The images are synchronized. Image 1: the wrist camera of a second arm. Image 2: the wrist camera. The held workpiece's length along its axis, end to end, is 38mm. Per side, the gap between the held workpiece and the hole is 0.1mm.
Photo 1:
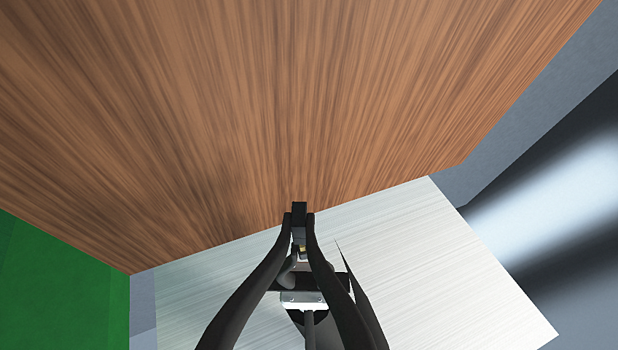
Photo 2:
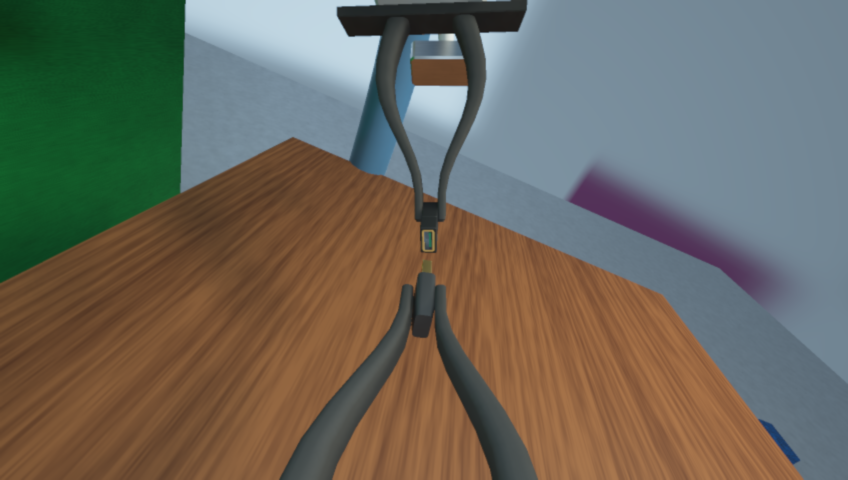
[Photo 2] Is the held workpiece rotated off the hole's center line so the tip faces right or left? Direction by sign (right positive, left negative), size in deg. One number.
-1
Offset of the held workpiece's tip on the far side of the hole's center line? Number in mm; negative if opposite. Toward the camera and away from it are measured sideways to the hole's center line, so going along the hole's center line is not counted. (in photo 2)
3
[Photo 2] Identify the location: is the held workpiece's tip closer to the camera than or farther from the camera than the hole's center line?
Farther
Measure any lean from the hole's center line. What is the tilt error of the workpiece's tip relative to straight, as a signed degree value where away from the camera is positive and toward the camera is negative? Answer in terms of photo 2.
-3°
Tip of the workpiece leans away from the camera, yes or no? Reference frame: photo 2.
No
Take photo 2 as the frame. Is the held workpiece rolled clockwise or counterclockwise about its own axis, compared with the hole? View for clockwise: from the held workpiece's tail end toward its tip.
Clockwise
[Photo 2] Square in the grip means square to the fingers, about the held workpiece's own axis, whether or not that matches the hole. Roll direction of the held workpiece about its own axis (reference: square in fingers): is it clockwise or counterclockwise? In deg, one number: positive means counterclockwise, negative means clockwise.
-10
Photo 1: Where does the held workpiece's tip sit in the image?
[301, 240]
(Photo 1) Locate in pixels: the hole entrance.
[300, 233]
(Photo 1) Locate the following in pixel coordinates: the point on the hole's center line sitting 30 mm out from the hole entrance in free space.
[301, 246]
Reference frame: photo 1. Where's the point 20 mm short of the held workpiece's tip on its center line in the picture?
[302, 246]
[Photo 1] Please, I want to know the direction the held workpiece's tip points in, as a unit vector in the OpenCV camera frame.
[-0.02, -0.50, -0.87]
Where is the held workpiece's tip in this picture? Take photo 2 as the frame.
[425, 268]
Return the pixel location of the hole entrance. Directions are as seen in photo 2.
[428, 240]
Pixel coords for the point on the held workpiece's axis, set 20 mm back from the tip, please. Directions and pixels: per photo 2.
[423, 296]
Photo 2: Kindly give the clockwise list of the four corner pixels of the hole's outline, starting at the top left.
[423, 231], [432, 231], [432, 249], [424, 249]
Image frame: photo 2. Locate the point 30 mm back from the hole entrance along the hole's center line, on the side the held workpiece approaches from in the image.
[425, 273]
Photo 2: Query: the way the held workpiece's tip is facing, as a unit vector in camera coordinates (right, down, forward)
[0.04, -0.58, 0.81]
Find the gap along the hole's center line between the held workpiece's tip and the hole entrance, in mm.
22
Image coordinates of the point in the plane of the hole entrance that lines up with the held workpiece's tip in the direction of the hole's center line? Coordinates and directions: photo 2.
[427, 244]
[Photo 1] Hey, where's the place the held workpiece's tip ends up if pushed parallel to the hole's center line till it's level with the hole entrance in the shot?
[300, 229]
